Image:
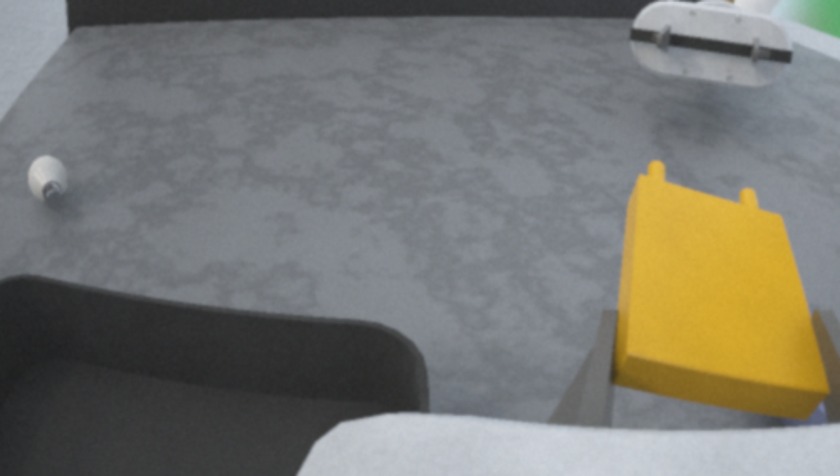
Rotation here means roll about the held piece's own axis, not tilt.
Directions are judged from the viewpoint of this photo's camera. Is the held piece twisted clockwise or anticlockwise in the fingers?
Clockwise
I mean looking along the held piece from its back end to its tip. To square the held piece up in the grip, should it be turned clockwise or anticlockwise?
Anticlockwise
